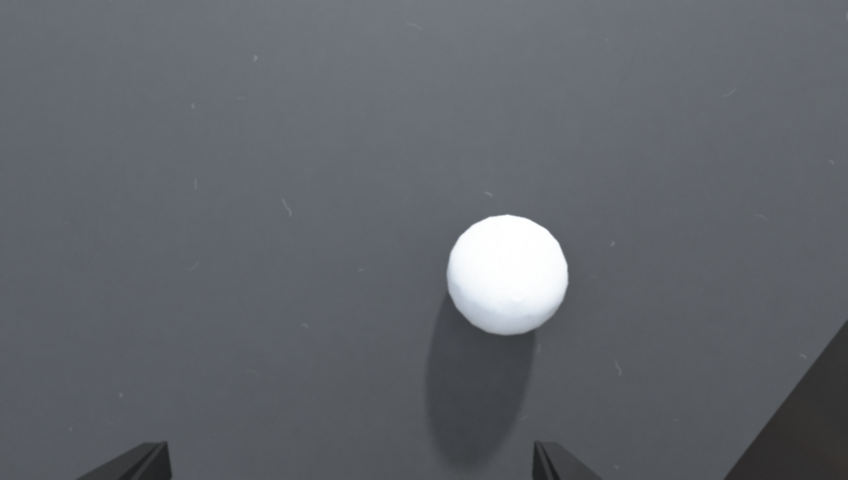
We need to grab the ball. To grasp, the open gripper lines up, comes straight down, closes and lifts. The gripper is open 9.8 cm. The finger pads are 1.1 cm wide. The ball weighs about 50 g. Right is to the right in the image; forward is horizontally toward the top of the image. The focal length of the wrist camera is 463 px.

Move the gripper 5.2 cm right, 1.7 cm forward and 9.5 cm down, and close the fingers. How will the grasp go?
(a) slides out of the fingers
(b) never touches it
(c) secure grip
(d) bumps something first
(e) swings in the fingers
c
